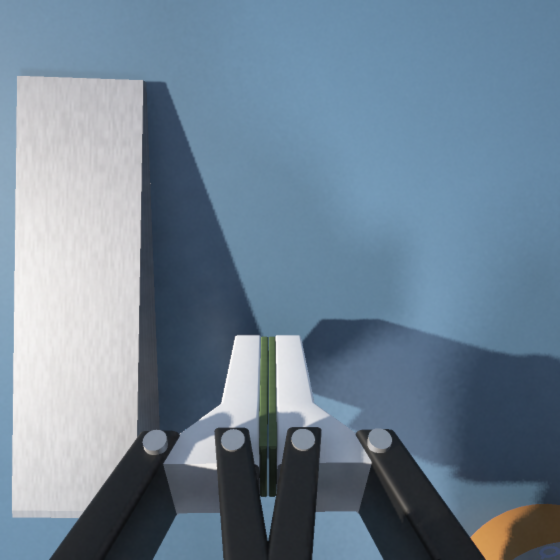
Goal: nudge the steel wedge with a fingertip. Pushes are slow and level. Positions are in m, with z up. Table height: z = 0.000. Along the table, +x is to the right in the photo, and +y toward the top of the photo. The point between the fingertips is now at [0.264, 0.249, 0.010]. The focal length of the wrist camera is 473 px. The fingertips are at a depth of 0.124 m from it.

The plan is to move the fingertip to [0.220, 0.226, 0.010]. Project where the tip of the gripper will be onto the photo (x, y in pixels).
[106, 444]

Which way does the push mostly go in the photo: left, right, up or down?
left

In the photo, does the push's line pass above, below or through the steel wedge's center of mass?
Below it

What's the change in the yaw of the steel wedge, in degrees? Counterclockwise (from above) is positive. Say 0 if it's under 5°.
-34

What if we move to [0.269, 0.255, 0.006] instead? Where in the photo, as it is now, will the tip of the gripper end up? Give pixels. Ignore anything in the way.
[285, 338]

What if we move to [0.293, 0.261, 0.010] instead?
[379, 319]

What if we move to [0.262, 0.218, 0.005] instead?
[262, 456]

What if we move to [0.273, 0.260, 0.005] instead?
[303, 316]

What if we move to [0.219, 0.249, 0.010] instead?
[95, 364]
